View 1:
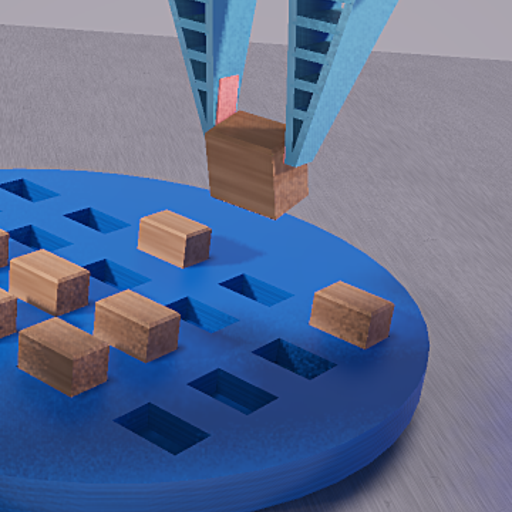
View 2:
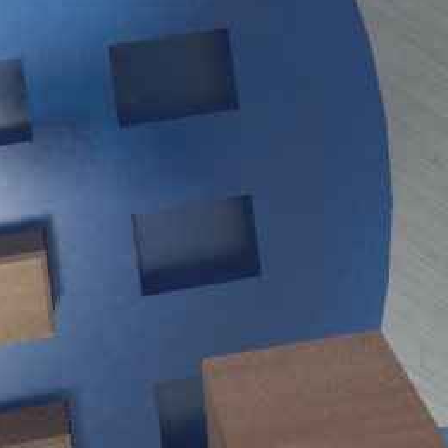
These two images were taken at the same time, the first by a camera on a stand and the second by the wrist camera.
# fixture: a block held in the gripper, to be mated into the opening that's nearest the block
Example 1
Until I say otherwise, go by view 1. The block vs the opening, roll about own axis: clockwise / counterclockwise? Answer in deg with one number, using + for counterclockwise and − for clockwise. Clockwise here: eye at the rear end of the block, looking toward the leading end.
0
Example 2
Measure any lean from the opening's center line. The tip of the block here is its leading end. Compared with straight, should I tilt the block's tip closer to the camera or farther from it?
Closer to the camera.
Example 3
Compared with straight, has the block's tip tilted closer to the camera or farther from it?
Farther from the camera.
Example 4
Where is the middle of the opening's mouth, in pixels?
(232, 390)
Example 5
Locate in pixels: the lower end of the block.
(259, 198)
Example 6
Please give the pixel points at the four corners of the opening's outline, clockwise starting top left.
(185, 384), (218, 367), (279, 397), (247, 415)
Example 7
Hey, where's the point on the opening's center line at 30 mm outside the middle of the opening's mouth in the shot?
(244, 306)
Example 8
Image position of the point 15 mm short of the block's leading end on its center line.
(256, 153)
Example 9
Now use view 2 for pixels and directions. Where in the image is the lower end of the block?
(292, 389)
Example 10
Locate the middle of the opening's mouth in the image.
(196, 245)
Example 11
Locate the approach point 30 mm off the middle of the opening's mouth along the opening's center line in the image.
(231, 297)
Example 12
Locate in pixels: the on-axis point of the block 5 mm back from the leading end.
(303, 416)
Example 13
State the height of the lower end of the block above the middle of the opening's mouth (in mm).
65
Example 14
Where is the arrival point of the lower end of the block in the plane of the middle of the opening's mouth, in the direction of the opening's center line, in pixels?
(196, 244)
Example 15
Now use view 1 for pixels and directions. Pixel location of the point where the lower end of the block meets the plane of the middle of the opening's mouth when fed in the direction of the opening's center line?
(232, 390)
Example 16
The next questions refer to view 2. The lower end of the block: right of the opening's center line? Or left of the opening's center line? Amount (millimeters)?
0 mm
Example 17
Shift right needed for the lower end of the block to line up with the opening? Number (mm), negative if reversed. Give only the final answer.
0
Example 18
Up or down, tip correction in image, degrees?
Down 16°
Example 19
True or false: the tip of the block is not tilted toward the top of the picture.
False
